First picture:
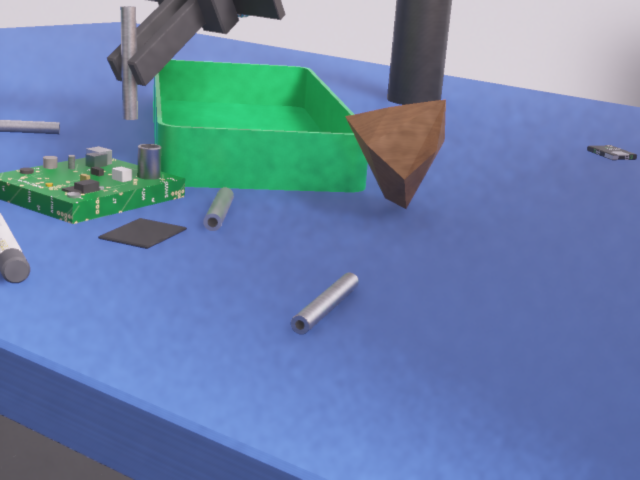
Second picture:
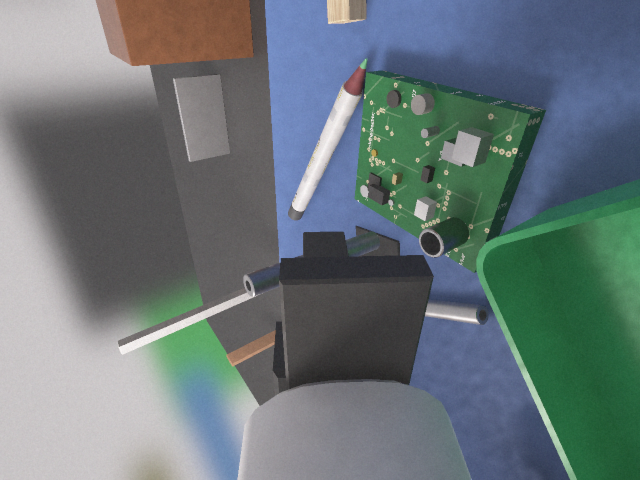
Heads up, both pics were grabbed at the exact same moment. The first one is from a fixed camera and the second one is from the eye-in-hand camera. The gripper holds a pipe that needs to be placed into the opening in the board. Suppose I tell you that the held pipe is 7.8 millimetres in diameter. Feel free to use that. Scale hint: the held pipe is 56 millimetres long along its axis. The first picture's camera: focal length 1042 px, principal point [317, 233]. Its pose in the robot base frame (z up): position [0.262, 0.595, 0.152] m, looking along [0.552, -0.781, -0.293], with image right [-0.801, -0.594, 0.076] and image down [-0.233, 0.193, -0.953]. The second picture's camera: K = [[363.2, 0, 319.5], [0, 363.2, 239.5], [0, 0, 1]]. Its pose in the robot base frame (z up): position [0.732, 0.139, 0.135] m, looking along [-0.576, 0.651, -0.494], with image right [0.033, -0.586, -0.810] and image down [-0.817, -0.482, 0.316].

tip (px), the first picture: [130, 118]
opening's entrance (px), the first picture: [149, 146]
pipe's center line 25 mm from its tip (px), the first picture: [129, 69]
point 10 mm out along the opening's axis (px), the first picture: [150, 127]
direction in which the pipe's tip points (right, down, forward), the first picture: [-0.02, 0.97, 0.25]
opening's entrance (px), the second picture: [430, 243]
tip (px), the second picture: [373, 240]
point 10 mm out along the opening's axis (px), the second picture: [413, 252]
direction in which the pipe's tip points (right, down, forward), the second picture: [0.80, -0.26, 0.54]
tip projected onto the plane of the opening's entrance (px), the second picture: [401, 228]
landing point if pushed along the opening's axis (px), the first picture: [129, 150]
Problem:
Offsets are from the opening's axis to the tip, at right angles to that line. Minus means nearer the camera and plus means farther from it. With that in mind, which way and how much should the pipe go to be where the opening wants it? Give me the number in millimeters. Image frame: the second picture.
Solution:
-11 mm
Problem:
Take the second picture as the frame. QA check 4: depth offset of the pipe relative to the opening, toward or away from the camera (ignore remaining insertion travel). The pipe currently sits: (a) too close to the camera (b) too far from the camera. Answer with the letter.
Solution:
b
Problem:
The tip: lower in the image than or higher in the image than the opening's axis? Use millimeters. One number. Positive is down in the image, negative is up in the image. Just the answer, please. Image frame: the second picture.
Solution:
-11
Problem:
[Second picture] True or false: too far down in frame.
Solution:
False
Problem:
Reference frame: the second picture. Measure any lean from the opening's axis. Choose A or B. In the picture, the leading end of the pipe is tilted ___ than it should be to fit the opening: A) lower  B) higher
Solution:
A
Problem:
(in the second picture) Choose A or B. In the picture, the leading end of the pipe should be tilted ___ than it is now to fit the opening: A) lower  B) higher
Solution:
B
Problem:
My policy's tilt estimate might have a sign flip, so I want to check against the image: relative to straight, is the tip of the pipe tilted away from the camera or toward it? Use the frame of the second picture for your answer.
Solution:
The tip is tilted away from the camera.
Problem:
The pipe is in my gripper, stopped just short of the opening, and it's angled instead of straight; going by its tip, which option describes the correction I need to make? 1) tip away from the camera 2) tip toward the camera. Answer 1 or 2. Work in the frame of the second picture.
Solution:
2
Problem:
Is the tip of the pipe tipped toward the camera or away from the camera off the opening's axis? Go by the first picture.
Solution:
toward
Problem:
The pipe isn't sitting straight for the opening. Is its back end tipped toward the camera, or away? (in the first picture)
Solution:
Away
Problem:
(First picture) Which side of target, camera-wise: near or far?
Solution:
Near.
